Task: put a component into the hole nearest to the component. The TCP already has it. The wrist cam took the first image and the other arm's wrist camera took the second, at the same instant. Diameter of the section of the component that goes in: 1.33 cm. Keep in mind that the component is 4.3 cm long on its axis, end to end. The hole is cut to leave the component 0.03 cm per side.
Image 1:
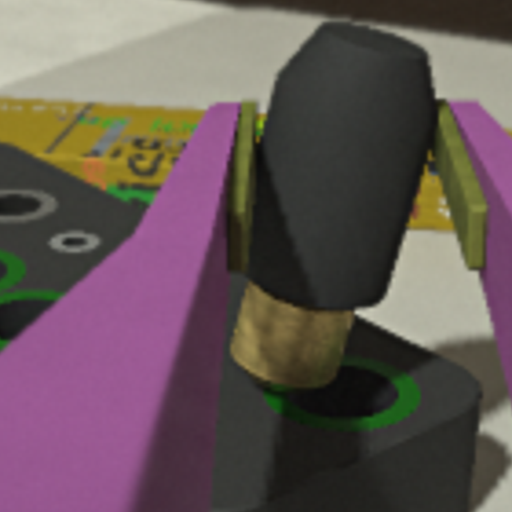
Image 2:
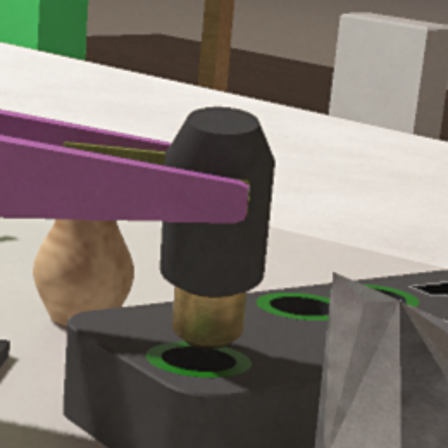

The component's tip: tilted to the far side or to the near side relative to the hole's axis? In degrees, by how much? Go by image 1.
Near side, 1 degree
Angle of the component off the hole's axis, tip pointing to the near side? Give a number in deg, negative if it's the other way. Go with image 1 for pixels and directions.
1
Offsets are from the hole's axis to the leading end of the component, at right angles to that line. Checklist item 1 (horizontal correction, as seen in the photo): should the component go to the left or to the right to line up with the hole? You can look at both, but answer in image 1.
Right
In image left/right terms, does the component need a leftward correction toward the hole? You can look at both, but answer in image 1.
No
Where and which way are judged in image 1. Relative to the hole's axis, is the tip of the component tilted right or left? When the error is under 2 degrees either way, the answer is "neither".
Left
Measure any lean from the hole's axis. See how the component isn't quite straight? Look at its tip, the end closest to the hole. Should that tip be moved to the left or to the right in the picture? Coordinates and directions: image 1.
Right
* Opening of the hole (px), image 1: (341, 391)
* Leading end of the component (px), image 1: (279, 373)
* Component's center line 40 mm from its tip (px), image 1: (367, 64)
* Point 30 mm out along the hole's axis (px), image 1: (354, 159)
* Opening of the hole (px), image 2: (198, 359)
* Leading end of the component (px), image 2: (207, 336)
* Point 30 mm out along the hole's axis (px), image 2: (213, 198)
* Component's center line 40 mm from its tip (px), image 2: (222, 136)
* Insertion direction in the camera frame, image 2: [-0.08, 0.93, 0.35]
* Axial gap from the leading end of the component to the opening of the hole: 2.0 mm
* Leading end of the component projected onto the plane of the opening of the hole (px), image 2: (206, 346)
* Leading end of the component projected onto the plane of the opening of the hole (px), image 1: (279, 387)
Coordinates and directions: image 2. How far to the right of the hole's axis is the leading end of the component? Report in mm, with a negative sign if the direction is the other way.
1.2
